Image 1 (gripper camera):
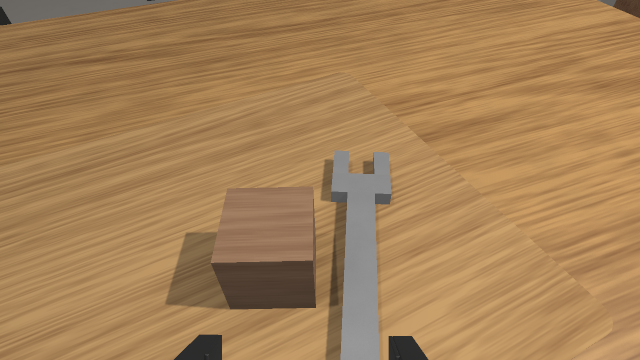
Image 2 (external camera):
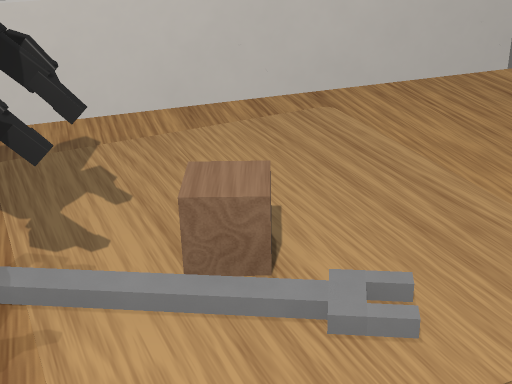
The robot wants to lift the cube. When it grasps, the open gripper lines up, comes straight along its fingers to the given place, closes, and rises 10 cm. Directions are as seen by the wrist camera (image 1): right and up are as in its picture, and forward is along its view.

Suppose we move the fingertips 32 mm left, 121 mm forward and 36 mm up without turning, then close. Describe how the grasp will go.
A finger hits the cube on the way in.

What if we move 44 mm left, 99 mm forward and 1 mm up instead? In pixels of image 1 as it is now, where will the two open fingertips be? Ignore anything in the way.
[193, 279] and [290, 280]
